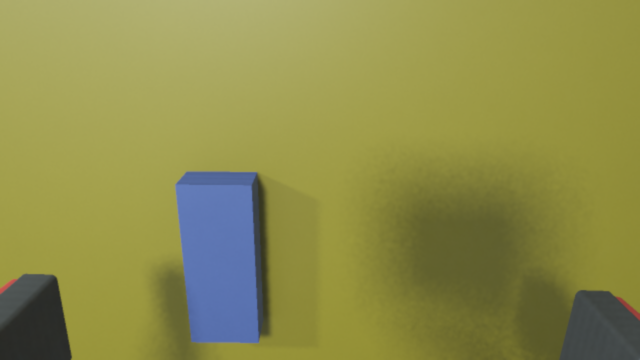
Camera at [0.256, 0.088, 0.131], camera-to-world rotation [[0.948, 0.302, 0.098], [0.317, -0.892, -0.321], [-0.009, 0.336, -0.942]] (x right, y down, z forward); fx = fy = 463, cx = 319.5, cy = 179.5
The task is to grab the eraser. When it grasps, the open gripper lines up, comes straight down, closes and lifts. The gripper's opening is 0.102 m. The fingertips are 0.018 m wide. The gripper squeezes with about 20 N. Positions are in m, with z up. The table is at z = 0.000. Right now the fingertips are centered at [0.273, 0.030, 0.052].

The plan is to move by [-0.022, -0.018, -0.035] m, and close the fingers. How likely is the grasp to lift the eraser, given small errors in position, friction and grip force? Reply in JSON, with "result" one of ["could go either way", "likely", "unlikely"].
{"result": "unlikely"}
